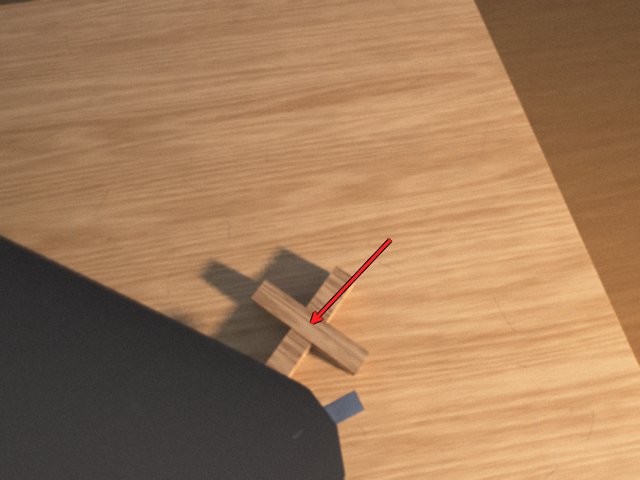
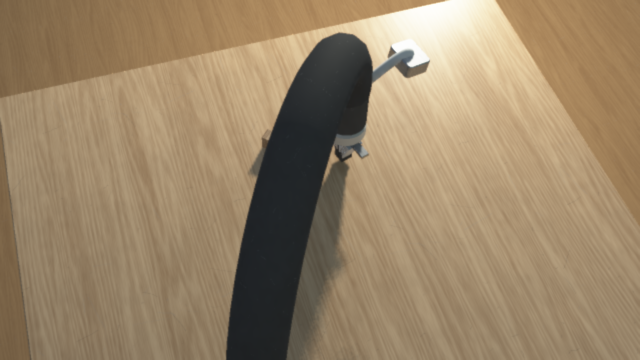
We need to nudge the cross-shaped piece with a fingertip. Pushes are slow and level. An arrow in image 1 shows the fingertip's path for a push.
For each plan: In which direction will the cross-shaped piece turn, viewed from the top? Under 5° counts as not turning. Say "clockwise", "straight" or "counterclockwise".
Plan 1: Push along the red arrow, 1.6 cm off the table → straight
